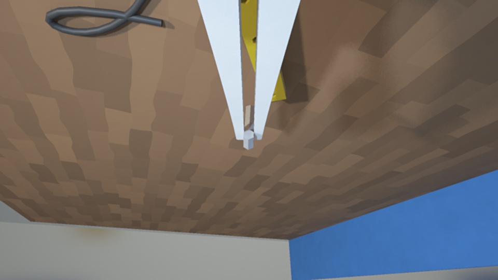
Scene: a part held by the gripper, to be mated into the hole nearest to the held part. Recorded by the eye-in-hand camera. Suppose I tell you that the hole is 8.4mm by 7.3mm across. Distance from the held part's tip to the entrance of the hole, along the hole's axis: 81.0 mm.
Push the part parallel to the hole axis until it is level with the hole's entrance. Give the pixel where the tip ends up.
[250, 37]
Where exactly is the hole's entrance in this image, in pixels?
[256, 40]
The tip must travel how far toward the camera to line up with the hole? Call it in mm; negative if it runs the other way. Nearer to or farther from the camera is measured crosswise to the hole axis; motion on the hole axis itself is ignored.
-3.2
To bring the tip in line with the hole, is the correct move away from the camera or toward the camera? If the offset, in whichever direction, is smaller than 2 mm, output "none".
Away
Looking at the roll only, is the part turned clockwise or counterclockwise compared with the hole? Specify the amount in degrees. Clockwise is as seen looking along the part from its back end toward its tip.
Hard to tell from this view: somewhere between 25 degrees clockwise and 8 degrees counterclockwise. I'd look again from closer, or from another side.
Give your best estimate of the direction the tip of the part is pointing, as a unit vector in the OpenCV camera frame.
[0.05, -0.87, 0.50]
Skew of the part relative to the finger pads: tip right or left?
Right
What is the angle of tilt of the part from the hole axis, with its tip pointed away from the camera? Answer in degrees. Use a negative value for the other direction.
-1
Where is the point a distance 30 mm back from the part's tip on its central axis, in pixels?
[248, 141]
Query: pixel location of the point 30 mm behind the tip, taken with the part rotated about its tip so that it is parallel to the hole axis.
[250, 141]
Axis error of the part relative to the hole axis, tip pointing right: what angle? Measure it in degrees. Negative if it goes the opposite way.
+3
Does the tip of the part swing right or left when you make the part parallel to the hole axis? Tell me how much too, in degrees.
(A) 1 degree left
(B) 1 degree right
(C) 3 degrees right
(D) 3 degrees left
D
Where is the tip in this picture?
[250, 107]
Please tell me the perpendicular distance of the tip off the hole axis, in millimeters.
6.5 mm
